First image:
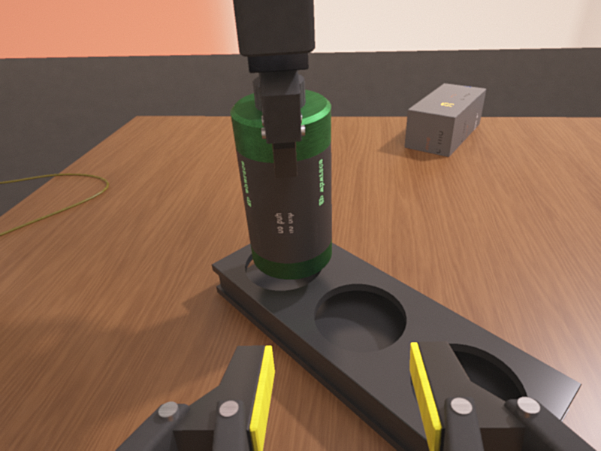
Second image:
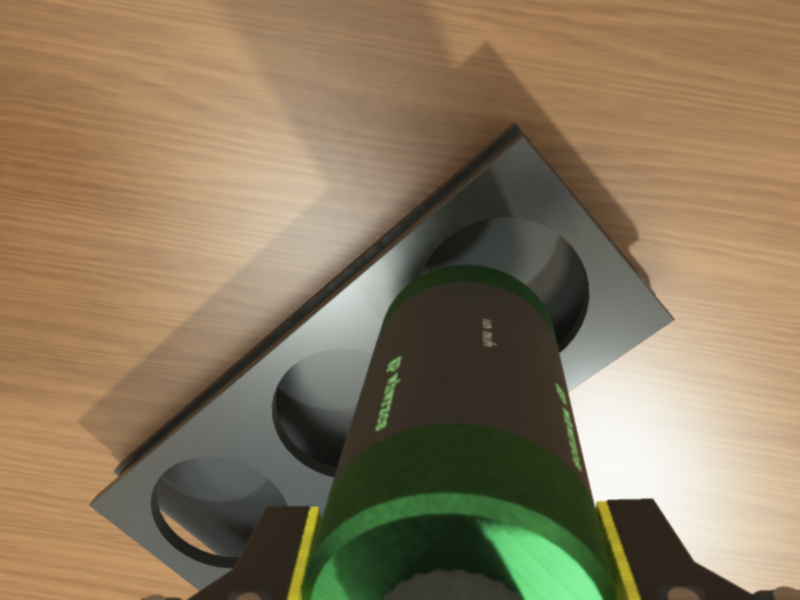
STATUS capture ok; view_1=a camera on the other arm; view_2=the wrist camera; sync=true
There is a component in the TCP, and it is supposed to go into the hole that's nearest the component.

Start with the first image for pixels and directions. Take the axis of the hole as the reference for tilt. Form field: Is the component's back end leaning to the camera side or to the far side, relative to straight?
The back end leans 3° to the camera side.
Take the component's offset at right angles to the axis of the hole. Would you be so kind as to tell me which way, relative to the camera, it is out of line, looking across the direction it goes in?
Toward the camera
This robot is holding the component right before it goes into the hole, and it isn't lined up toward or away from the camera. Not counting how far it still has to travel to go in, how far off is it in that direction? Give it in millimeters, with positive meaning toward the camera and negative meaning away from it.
+11.9 mm
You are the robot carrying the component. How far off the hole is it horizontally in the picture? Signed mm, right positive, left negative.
+6.0 mm
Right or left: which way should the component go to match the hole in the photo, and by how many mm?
Left, 6.0 mm
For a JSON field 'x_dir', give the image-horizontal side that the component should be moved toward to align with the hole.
left
